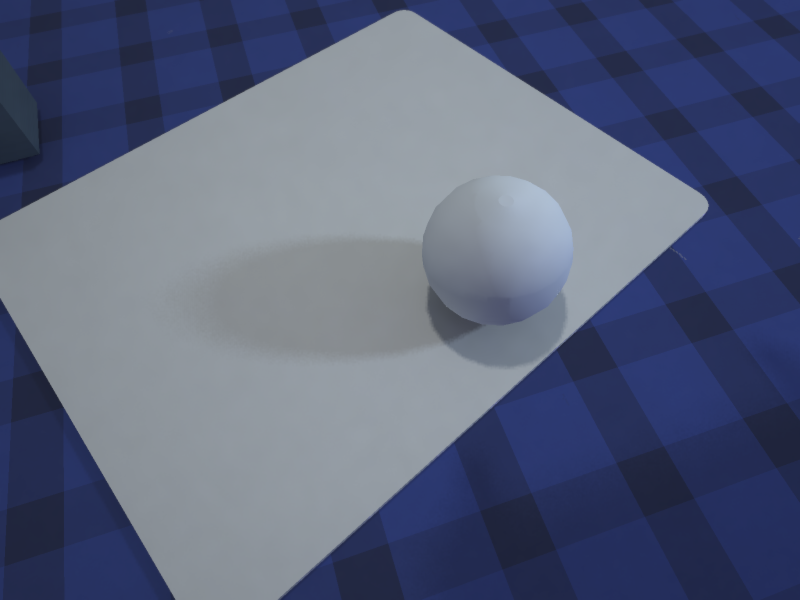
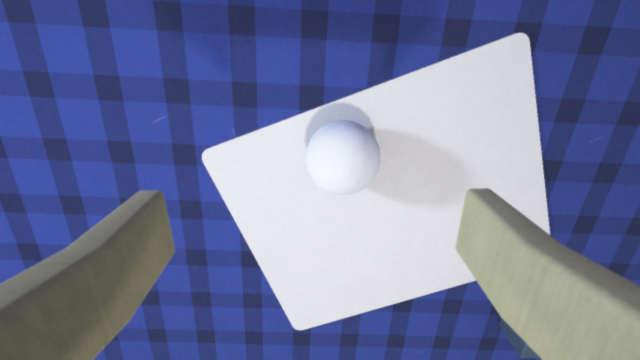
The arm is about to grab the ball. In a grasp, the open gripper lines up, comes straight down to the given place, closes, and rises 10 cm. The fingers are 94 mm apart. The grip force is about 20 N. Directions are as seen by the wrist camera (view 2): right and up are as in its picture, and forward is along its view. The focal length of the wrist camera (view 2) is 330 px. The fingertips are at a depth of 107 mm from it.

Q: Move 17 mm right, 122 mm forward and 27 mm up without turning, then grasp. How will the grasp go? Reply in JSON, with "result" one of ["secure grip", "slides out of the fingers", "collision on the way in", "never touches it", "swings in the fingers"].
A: {"result": "secure grip"}

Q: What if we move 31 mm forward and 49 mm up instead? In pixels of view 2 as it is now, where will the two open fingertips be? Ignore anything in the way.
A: (202, 96) and (428, 96)

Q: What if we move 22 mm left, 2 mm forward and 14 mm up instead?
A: (105, 180) and (390, 179)
